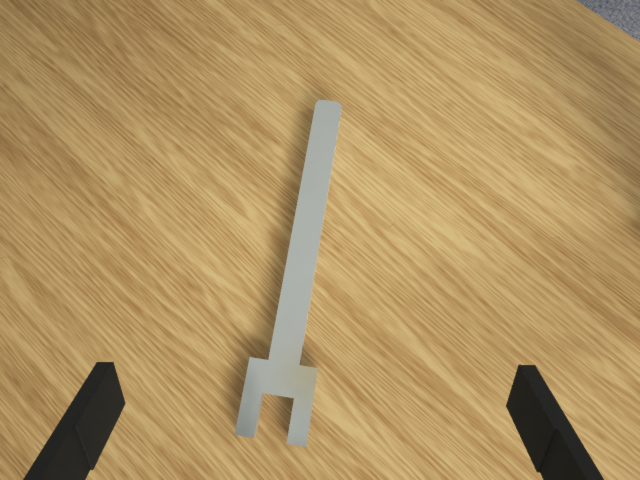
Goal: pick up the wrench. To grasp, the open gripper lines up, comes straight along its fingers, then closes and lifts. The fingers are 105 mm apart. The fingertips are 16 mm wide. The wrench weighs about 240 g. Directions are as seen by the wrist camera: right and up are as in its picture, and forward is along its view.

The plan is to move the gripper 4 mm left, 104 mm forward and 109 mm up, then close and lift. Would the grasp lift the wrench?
No

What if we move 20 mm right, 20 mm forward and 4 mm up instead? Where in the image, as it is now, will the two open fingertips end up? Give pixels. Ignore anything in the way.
(214, 348) and (547, 351)

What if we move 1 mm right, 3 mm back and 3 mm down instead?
(118, 400) and (521, 403)

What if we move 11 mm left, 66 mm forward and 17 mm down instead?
(165, 370) and (415, 372)

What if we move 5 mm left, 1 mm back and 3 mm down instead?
(99, 395) and (494, 398)
